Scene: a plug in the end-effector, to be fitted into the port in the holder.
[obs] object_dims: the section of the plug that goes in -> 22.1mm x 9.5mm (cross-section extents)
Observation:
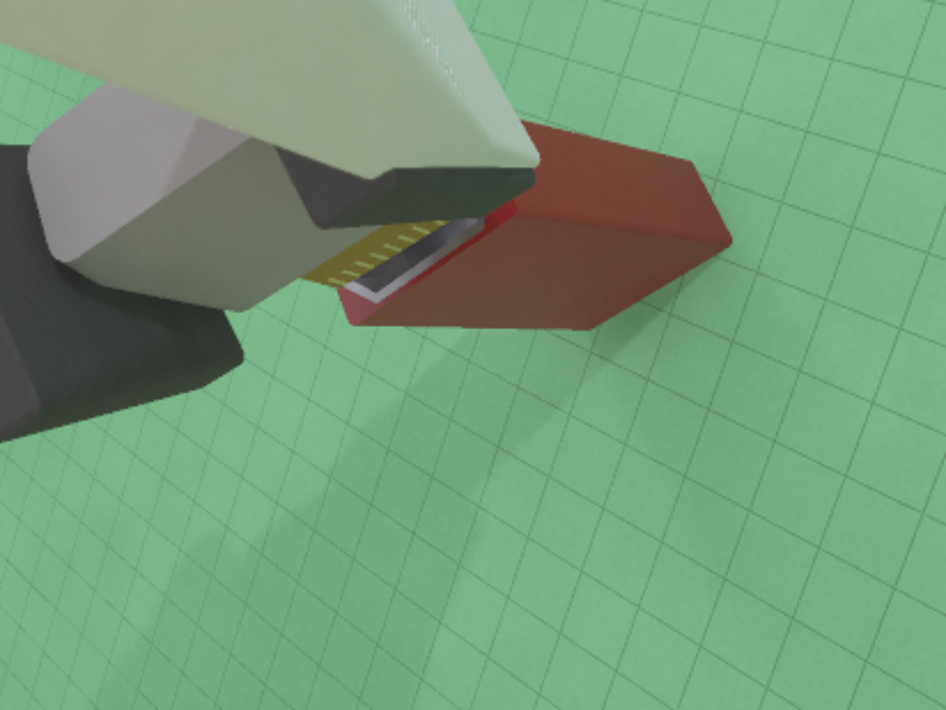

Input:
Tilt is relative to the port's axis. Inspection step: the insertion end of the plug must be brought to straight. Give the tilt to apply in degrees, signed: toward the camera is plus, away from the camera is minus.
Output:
8°
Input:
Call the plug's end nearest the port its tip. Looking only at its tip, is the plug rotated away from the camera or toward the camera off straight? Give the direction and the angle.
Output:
Away from the camera, 8°
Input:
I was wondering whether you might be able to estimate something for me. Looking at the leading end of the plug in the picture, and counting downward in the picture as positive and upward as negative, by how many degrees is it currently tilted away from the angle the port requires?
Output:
+7°
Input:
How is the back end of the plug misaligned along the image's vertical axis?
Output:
Tilted up
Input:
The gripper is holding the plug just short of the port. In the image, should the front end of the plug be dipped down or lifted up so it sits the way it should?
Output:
up
